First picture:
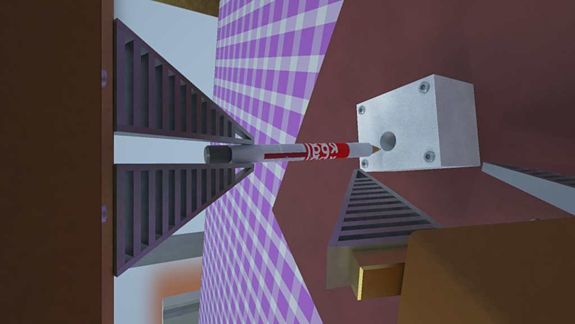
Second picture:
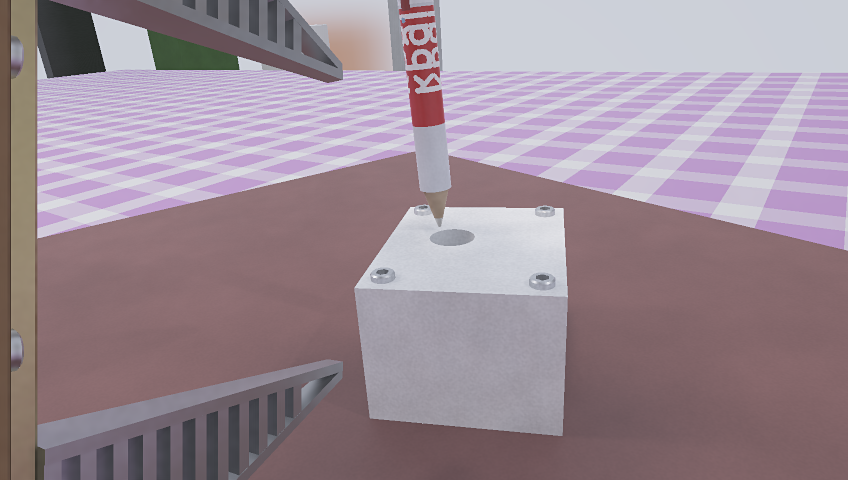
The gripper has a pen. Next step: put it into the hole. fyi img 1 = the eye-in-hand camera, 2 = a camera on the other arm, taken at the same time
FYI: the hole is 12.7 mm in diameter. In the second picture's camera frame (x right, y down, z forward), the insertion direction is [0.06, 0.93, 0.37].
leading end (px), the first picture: x=380, y=149
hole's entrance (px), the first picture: x=387, y=141
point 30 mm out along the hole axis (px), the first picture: x=351, y=139
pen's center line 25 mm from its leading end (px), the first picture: x=350, y=150
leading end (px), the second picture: x=439, y=226
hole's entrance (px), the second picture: x=452, y=237
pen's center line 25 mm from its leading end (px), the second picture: x=430, y=140
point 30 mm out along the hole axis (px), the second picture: x=447, y=130
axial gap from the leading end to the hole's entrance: 1.4 mm
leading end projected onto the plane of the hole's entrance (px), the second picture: x=439, y=230
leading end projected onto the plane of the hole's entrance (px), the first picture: x=382, y=149

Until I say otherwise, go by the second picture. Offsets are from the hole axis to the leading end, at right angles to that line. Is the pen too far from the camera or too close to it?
Too far from the camera, by 5.6 mm.

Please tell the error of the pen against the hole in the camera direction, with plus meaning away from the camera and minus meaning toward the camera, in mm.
+5.6 mm

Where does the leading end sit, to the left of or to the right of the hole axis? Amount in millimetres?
3.4 mm left

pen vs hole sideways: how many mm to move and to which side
3.4 mm, right

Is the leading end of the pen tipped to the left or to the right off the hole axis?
right

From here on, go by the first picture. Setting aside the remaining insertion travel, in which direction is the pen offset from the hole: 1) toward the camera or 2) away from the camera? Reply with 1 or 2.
2

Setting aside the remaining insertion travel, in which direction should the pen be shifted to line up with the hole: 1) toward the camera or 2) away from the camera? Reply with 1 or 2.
1
